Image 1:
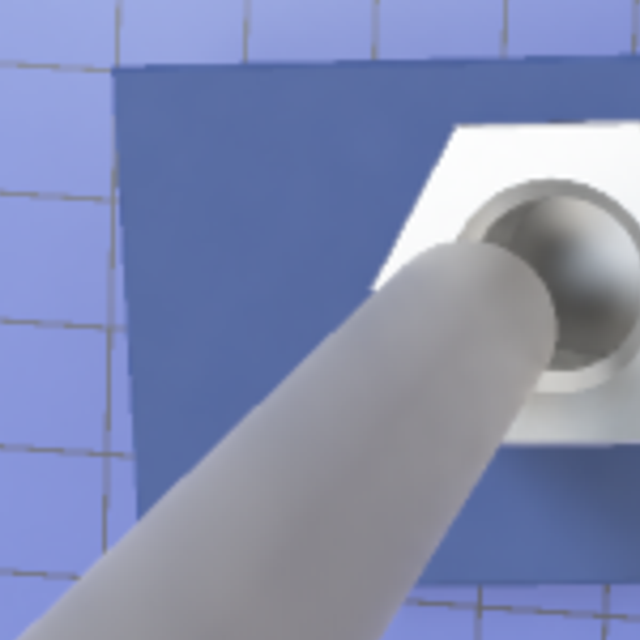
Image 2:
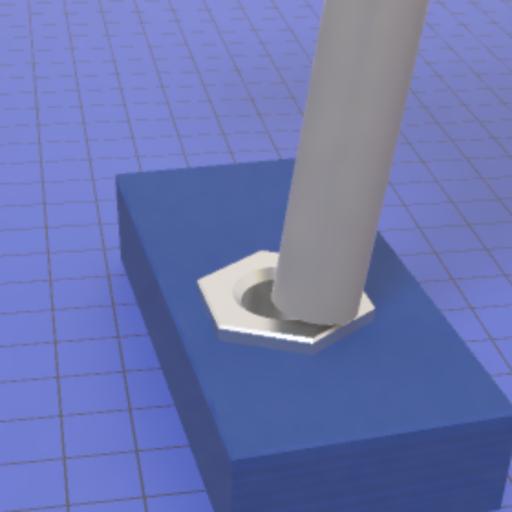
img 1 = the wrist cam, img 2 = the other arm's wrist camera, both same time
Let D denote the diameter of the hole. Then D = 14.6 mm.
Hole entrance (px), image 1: [553, 286]
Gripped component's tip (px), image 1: [468, 325]
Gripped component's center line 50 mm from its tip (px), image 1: [292, 546]
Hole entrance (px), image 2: [285, 292]
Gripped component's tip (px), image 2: [315, 303]
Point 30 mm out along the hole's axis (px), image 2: [291, 116]
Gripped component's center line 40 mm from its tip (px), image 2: [366, 51]
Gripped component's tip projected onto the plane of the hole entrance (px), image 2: [314, 310]
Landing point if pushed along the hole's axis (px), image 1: [472, 323]
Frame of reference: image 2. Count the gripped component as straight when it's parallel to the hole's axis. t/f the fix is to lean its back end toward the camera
true
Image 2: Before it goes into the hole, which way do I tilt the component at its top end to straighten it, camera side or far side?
Camera side
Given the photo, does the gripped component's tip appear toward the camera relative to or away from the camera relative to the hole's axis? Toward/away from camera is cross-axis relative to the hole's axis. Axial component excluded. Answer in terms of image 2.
Toward
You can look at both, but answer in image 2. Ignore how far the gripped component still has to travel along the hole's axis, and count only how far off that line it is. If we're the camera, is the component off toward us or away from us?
toward us
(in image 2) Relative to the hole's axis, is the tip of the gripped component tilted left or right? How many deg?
Left, 8 degrees
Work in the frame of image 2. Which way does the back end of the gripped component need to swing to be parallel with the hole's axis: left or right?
Left
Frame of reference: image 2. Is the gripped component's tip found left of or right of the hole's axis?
Right
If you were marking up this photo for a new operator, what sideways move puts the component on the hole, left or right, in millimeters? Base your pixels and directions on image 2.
Left, 5.0 mm
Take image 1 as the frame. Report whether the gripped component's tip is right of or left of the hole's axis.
Left
